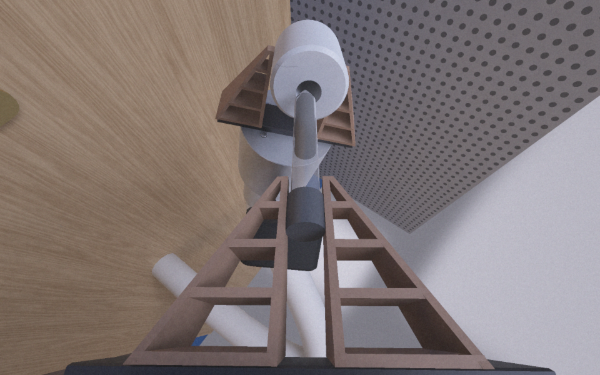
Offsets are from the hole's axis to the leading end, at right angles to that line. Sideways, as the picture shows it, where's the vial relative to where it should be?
Too far left
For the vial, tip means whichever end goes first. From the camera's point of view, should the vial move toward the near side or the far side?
Toward the far side.
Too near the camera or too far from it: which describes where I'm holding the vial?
Too near the camera.
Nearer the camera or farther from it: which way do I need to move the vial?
Farther from it.
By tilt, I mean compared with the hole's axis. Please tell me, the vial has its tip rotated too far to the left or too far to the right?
Too far to the right.
